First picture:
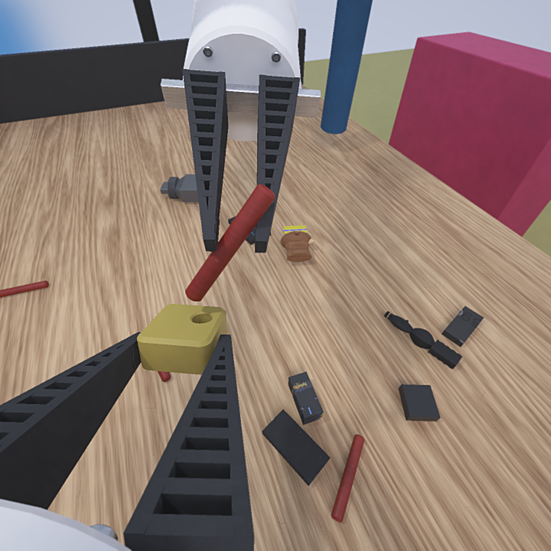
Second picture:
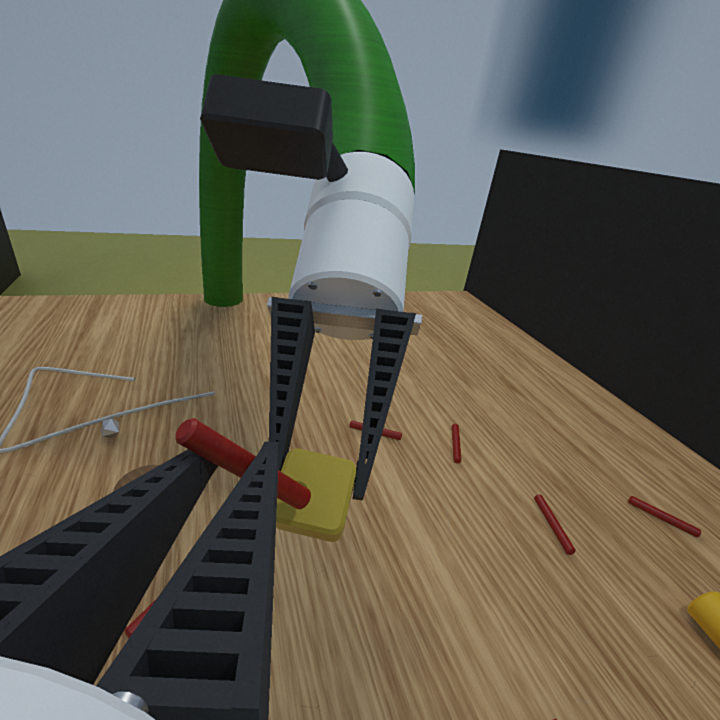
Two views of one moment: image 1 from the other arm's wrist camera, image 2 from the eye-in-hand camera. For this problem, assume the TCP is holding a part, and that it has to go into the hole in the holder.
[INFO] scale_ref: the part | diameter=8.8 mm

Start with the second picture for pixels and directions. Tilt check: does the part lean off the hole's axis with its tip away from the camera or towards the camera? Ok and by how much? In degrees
Towards, 18°
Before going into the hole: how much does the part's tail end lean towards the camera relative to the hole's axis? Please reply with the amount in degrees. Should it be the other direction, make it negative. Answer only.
-18
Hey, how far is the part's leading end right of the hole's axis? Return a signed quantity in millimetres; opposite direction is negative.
3
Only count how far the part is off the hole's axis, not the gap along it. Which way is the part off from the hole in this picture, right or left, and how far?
Right, 3 mm
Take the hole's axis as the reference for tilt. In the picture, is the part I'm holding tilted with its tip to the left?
No
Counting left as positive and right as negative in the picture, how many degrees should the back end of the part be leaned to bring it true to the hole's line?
-30°
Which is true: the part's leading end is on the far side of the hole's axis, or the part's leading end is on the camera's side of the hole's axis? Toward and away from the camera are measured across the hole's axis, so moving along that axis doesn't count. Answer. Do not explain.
Camera's side
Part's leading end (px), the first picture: x=192, y=296
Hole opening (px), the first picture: x=202, y=317
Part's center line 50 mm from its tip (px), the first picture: x=252, y=212
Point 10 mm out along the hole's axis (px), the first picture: x=200, y=298
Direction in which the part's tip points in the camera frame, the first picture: [-0.59, 0.73, 0.35]
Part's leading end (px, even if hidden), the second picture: x=303, y=499
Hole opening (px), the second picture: x=295, y=493
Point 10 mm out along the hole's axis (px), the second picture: x=293, y=485
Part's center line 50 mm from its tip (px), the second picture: x=211, y=445
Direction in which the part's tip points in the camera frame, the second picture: [0.51, 0.58, 0.63]
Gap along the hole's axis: 9 mm
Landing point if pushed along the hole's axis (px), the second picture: x=304, y=505
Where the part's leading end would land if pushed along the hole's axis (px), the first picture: x=194, y=312
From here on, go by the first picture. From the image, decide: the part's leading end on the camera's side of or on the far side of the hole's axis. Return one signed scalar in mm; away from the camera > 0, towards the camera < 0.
6
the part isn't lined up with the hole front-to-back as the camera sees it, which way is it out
back, away from the camera
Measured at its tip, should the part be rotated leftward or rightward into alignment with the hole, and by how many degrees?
Rightward, 33°
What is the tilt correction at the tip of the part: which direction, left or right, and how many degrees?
Right, 33°
